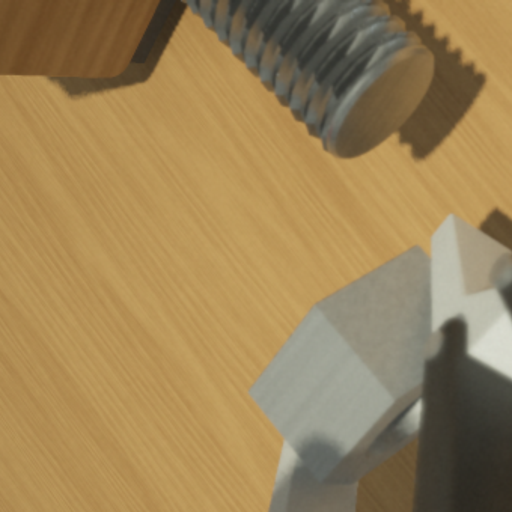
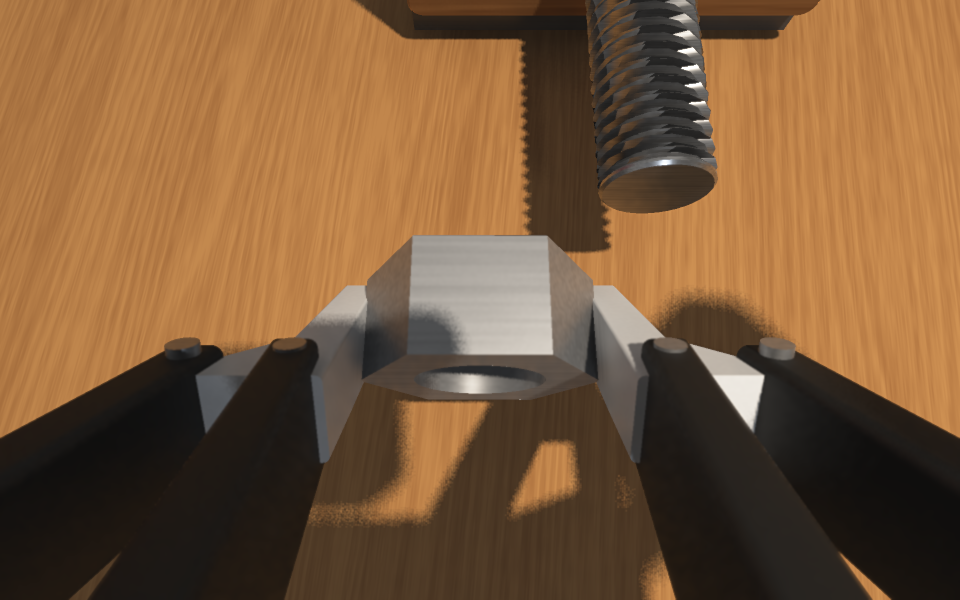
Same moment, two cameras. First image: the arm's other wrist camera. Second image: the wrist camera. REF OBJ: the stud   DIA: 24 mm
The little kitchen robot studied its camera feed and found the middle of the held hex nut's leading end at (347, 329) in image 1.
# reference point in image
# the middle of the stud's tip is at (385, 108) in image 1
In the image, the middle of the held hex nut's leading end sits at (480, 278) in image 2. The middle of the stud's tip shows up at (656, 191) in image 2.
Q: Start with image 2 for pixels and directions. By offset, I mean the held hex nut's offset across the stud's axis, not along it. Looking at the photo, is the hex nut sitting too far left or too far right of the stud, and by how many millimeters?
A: Too far left, 35.6 mm

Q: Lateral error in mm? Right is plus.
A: -35.6 mm

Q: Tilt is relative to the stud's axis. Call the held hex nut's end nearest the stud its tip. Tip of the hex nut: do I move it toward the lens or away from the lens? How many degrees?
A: Toward the lens, 5°

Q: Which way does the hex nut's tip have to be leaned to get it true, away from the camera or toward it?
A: Toward
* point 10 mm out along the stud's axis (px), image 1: (426, 150)
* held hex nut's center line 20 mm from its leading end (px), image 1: (417, 412)
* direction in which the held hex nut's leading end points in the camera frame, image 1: [-0.64, -0.74, 0.21]
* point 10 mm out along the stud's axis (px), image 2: (661, 237)
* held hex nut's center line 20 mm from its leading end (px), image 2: (479, 378)
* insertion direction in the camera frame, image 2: [0.00, -0.96, 0.27]
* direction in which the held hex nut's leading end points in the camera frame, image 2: [0.00, -0.94, 0.35]
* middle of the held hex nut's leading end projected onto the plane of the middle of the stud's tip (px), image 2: (480, 195)
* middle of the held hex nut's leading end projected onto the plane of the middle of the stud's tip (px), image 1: (283, 260)

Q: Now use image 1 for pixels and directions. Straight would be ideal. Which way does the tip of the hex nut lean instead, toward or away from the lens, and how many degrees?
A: Away from the lens, 4°

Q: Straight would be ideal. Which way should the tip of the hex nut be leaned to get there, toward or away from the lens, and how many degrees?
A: Toward the lens, 4°
